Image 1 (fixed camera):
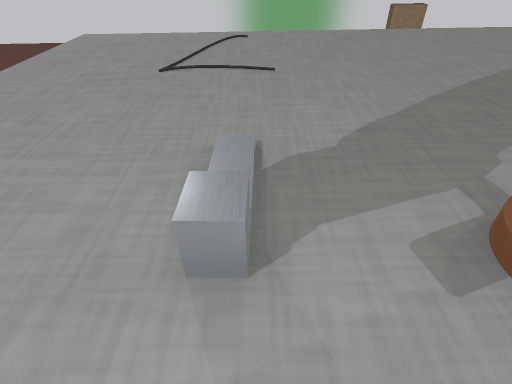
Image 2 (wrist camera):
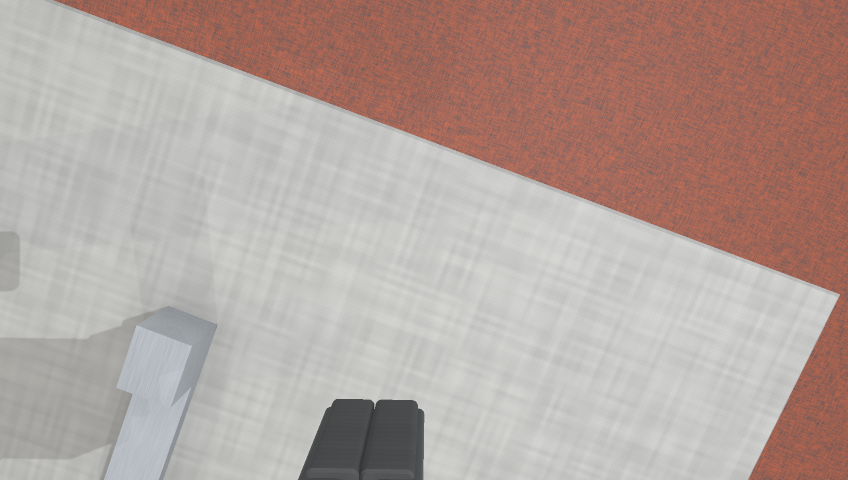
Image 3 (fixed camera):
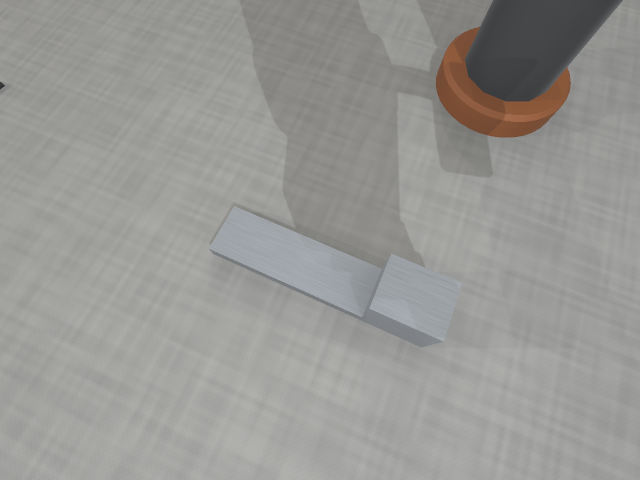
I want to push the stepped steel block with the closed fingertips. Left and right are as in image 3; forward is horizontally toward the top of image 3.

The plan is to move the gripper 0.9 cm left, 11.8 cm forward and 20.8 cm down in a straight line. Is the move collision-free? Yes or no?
Yes
